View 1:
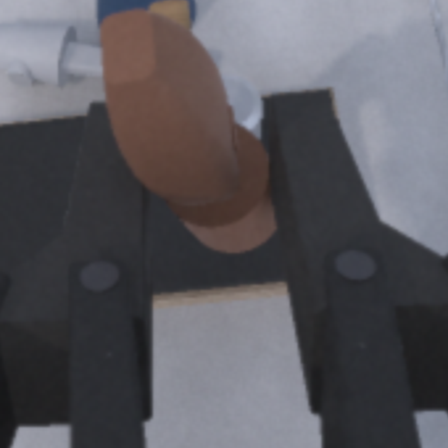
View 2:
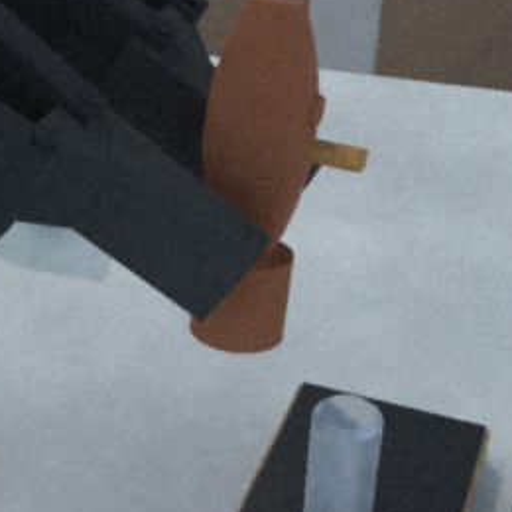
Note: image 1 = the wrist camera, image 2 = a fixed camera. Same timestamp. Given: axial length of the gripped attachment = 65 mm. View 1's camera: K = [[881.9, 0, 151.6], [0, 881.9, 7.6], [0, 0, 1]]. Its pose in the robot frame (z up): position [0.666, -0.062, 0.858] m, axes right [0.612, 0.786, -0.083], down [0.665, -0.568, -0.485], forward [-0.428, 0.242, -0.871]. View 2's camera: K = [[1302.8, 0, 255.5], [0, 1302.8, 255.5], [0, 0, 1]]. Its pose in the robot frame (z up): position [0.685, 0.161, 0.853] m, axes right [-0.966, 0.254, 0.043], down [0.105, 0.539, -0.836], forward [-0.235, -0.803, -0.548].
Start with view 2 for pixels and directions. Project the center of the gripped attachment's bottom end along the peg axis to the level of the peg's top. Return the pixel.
x=234, y=377

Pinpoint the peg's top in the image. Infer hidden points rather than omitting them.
x=348, y=412

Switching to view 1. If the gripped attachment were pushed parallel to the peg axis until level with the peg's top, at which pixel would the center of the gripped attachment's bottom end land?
x=233, y=218

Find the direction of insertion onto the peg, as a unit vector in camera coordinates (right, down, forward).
[0.08, 0.48, 0.87]

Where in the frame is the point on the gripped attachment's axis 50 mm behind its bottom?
x=159, y=93

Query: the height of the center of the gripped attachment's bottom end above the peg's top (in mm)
11.0 mm

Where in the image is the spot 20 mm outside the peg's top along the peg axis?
x=227, y=59

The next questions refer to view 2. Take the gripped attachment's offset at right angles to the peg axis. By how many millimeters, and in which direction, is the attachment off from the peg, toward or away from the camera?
7.8 mm away from the camera

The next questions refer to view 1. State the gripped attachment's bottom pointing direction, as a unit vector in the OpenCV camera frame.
[0.27, 0.47, 0.84]

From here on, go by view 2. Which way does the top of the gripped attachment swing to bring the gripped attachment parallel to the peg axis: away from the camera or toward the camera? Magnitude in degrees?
Toward, 10°

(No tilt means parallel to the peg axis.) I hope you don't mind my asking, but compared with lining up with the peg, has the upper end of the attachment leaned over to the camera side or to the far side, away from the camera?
Far side

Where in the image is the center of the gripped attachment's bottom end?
x=236, y=332

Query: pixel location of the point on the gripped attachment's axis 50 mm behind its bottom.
x=266, y=80

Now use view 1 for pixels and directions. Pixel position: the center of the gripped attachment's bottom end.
x=233, y=201

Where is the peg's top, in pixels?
x=228, y=102

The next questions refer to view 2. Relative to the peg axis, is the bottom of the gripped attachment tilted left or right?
Left

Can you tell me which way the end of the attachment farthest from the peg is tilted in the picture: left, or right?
Right
